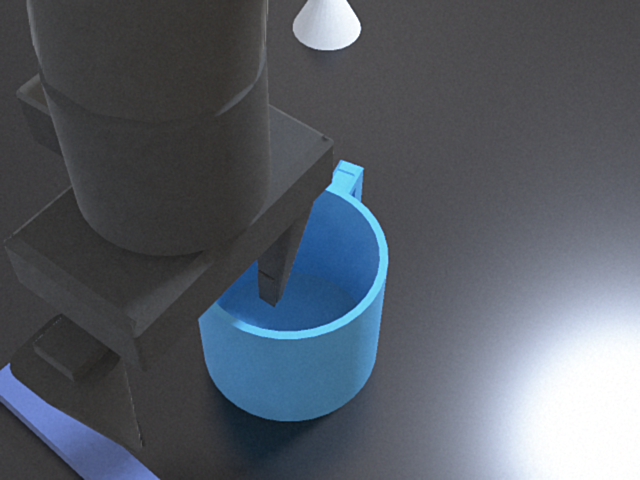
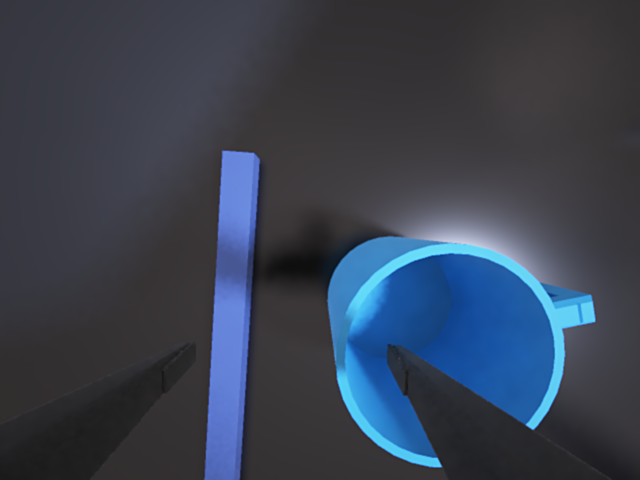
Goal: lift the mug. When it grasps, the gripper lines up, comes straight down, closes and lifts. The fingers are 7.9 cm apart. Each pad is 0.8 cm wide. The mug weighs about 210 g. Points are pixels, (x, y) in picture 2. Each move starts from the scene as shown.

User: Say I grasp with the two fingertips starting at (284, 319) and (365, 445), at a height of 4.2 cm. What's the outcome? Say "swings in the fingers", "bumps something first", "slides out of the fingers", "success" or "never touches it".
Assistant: never touches it

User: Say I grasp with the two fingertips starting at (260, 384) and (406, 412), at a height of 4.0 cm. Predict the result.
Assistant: A finger hits the mug on the way in.

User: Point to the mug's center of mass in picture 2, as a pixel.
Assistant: (416, 313)
